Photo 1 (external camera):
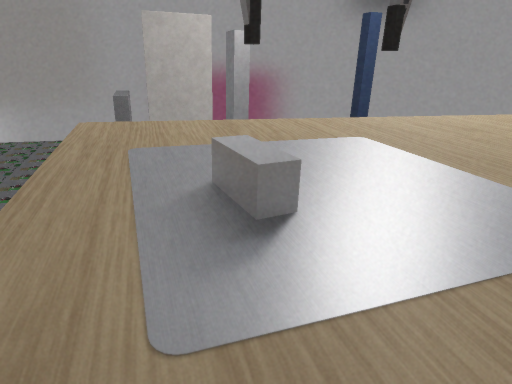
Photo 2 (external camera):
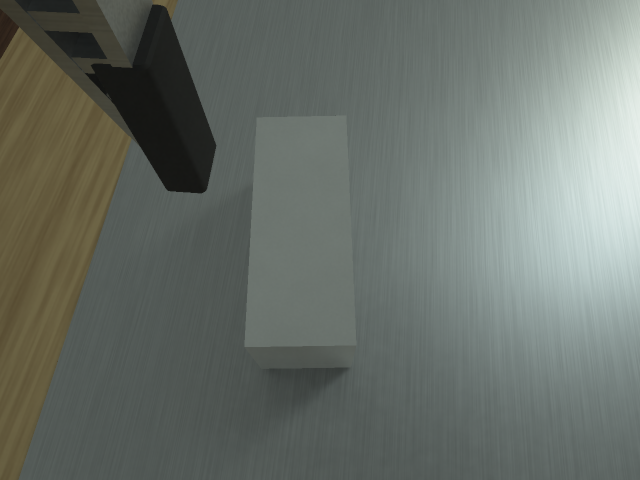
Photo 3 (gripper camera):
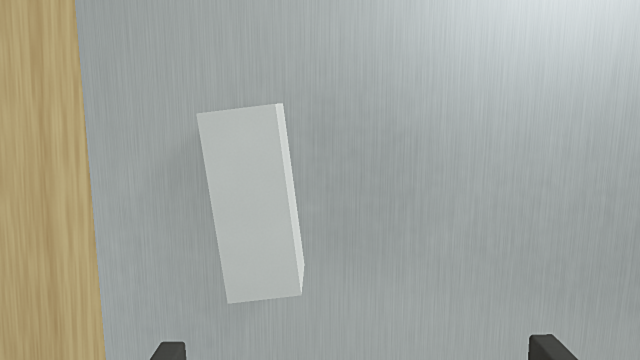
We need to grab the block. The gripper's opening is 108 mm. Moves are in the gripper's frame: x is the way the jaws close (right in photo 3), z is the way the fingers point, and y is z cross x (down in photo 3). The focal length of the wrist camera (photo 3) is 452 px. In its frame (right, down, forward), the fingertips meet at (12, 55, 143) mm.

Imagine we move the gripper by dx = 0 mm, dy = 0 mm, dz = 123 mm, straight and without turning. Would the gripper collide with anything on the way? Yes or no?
Yes

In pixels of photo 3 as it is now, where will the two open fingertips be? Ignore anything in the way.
(247, 240) and (432, 237)

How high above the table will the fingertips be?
-1 mm
